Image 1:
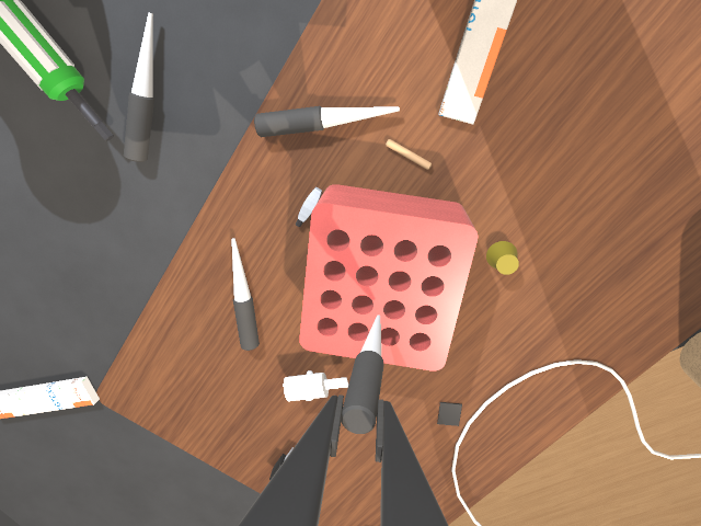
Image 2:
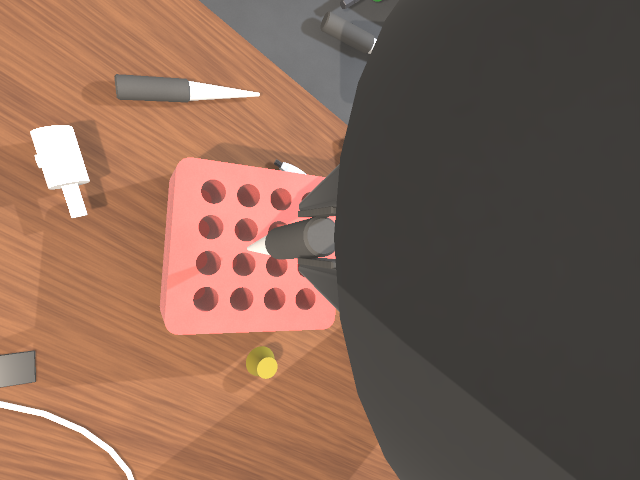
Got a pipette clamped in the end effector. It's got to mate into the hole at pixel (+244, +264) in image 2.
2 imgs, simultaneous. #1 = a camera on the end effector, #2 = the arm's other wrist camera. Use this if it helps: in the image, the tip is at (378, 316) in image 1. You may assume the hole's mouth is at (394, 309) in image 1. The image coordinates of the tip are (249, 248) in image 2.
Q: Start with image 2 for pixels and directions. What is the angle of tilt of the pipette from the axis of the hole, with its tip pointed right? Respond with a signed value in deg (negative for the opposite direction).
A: -2
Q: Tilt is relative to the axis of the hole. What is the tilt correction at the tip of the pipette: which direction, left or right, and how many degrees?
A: Right, 2°
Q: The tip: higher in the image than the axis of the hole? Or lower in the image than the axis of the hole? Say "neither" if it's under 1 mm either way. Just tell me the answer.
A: higher
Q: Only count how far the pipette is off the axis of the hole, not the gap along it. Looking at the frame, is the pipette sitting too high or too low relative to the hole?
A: Too high
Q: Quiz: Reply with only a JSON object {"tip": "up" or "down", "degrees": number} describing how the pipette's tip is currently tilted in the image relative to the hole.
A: {"tip": "down", "degrees": 4}
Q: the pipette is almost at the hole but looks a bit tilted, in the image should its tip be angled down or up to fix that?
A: its tip should be angled up.
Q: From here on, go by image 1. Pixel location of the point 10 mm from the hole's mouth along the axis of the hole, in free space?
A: (394, 318)
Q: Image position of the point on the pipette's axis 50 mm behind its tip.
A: (368, 368)
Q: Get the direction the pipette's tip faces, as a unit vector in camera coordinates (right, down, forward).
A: [0.15, -0.34, 0.93]
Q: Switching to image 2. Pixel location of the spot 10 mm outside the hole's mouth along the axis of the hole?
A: (248, 265)
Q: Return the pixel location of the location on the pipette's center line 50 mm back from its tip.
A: (284, 242)
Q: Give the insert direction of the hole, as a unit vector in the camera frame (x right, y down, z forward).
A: [-0.43, 0.02, 0.90]
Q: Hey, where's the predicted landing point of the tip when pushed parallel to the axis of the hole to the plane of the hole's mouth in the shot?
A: (244, 248)
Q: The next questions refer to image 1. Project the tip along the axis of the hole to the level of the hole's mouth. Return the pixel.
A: (379, 308)
